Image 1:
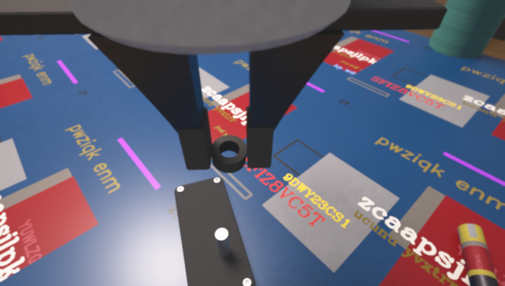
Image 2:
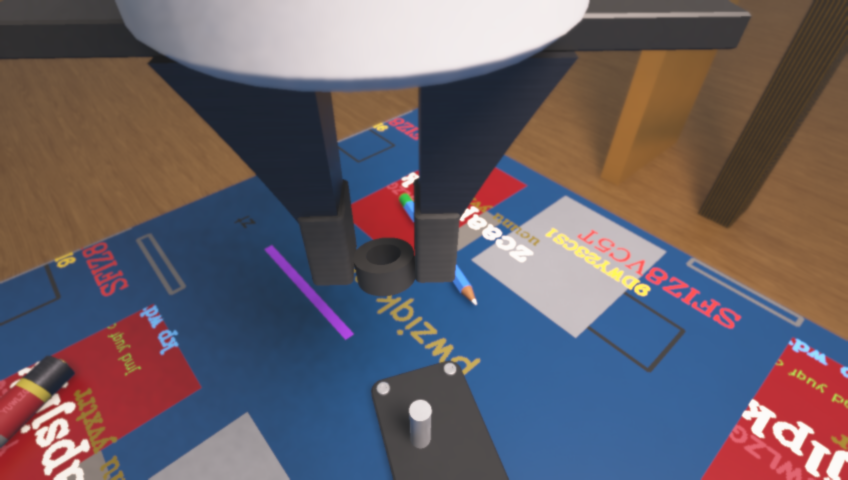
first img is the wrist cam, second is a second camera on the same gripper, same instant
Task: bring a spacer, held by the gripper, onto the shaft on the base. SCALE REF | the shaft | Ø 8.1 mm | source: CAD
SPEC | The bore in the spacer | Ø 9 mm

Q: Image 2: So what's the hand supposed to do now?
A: Swing the spacer's rear end 4° right and 9° closer to the camera, pivoting on its lower end. Move the spacer 8.7 mm right and 2.0 mm closer to the camera. Then push it straight on.
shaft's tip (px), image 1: (221, 233)
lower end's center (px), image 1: (229, 158)
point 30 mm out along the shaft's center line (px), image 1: (217, 207)
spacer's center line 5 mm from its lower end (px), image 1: (229, 152)
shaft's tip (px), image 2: (420, 410)
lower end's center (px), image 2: (386, 277)
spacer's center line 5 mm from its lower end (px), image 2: (384, 262)
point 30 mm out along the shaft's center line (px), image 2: (420, 366)
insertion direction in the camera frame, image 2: [0.00, 0.73, 0.69]
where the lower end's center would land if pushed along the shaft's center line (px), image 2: (396, 406)
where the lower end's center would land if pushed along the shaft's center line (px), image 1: (235, 236)

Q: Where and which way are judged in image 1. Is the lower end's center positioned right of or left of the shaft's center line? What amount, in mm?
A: 8.4 mm right
